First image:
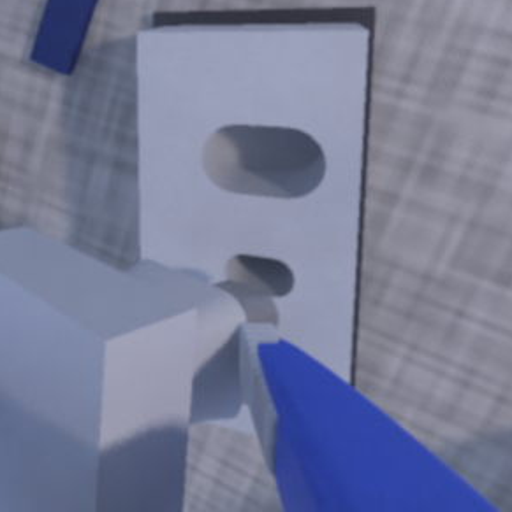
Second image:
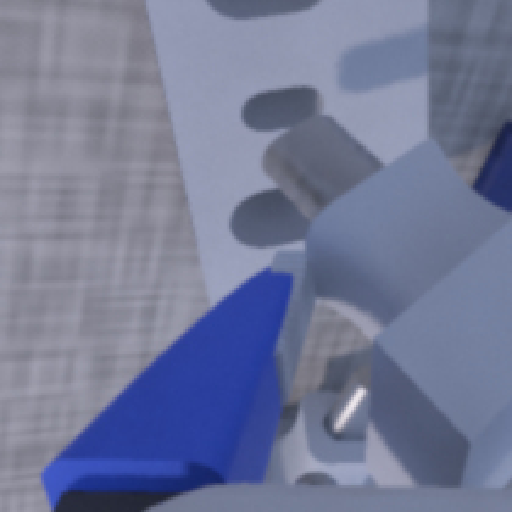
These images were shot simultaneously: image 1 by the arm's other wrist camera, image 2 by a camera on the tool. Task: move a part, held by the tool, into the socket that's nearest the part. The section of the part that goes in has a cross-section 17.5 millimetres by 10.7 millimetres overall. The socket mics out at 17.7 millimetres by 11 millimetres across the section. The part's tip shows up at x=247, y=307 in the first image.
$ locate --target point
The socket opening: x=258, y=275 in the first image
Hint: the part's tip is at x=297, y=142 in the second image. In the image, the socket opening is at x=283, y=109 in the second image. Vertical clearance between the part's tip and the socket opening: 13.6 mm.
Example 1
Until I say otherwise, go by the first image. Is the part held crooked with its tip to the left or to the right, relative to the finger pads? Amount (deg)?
Right, 47°
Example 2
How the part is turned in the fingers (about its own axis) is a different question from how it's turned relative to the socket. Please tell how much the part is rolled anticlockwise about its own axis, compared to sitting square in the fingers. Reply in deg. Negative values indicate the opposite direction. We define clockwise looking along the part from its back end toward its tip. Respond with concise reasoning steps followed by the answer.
Across its tip, its midline runs from x=246, y=327 to x=249, y=286
Square in the fingers, that would run from x=249, y=328 to x=246, y=285
So it's rolled about 8° clockwise
So: -8
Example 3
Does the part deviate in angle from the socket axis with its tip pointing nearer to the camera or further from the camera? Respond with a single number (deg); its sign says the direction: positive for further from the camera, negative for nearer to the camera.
+5
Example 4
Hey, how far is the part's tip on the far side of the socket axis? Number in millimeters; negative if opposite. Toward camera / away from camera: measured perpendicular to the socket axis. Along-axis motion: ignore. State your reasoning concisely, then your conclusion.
The first image: tip at x=247, y=307, socket at x=258, y=275
The second image: tip at x=297, y=142, socket at x=283, y=109
Let g be the gap along the axis, d the offset away from the first image's camera, and s the offset to the right in the first image
s ≈ -1.1 mm
In the first image it looks 7.8 mm out along the axis: 0.46 g + 0.89 d + 0.01 s = 7.8
In the second image it looks 7.2 mm out along the axis: 0.61 g - 0.78 d - 0.15 s = 7.2
Solving: g = 13.7 mm, d = 1.7 mm
So: +1.7
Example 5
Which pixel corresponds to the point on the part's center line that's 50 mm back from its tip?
x=89, y=370
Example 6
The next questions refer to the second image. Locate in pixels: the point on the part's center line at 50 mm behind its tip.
x=475, y=312
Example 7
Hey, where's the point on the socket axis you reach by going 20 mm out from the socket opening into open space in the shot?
x=294, y=170
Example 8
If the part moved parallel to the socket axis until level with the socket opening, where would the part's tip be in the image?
x=289, y=102
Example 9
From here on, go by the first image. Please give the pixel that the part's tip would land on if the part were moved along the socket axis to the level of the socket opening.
x=253, y=280
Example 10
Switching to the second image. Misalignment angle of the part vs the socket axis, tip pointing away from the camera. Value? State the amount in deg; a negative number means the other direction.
-11
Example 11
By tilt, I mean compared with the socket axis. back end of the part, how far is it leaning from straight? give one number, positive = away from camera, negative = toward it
+11°
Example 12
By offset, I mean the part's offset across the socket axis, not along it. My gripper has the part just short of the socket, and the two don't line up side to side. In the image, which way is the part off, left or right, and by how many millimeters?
Right, 1.4 mm
